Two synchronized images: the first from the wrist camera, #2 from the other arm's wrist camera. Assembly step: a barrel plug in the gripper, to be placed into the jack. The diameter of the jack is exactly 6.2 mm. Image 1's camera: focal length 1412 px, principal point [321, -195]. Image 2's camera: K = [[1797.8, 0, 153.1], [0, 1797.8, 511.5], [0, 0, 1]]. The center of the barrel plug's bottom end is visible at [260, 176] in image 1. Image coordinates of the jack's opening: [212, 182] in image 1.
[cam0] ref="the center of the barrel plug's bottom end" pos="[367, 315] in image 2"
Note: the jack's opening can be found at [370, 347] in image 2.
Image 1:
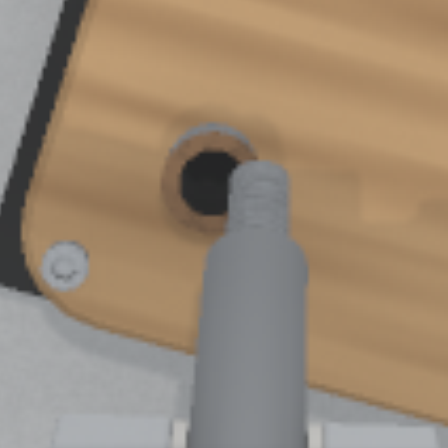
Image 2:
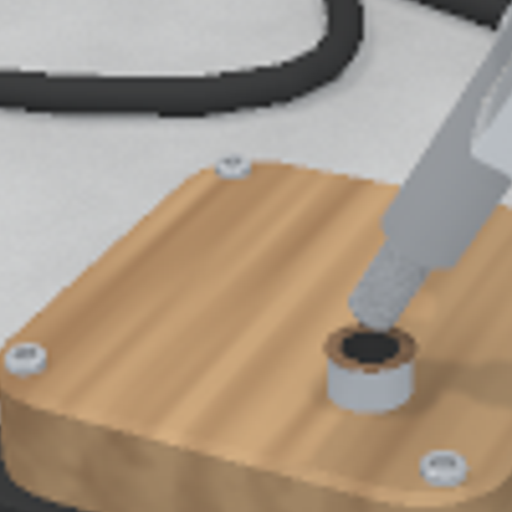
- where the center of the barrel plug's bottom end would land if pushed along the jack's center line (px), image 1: [260, 174]
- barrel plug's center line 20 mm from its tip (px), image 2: [466, 170]
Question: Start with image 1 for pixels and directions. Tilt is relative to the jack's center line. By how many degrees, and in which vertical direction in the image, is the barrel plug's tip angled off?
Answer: 28° up
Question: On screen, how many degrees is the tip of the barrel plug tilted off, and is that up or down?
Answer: 28°, up
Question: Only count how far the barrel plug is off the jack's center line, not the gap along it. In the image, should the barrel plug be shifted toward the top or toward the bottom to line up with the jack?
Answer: Toward the bottom
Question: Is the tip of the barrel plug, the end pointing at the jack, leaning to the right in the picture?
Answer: Yes
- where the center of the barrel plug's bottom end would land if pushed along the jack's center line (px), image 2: [367, 324]
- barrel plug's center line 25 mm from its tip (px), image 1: [249, 403]
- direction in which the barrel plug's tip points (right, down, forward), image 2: [-0.39, 0.62, 0.68]
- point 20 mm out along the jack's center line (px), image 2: [374, 169]
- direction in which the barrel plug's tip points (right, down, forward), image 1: [0.00, -0.46, 0.89]
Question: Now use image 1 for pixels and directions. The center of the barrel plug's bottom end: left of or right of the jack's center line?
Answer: right
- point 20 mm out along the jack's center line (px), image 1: [213, 249]
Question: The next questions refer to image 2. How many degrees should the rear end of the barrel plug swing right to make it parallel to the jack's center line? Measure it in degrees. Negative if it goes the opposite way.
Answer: -27
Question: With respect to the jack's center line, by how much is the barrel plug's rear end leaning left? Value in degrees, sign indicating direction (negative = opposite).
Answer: -27
